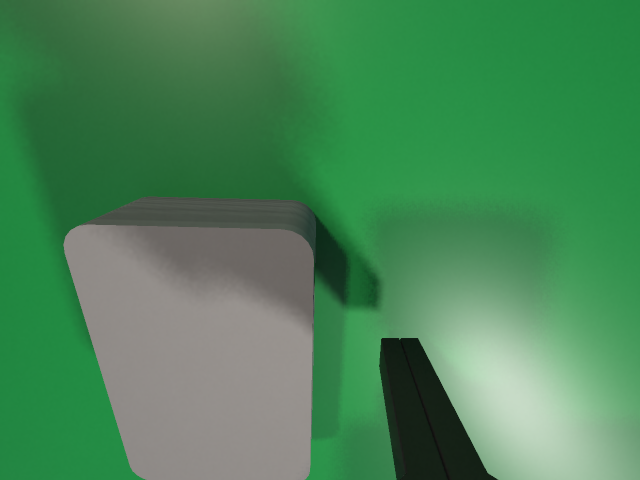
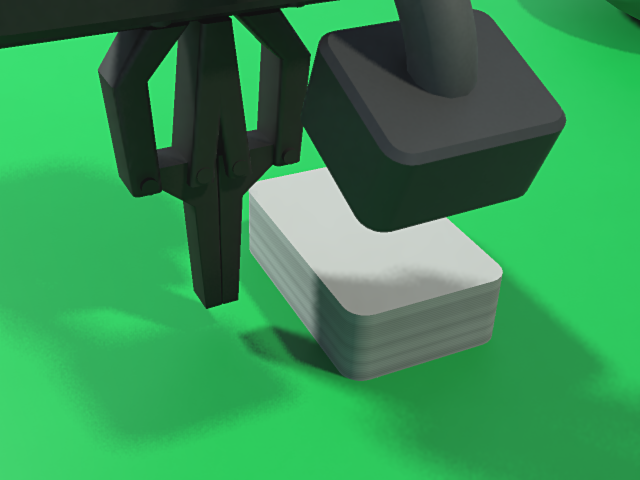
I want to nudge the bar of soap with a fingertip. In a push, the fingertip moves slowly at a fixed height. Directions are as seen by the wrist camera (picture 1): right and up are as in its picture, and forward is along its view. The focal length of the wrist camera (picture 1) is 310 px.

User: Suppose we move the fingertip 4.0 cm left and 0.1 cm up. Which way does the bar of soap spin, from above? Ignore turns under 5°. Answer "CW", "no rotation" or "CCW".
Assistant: no rotation
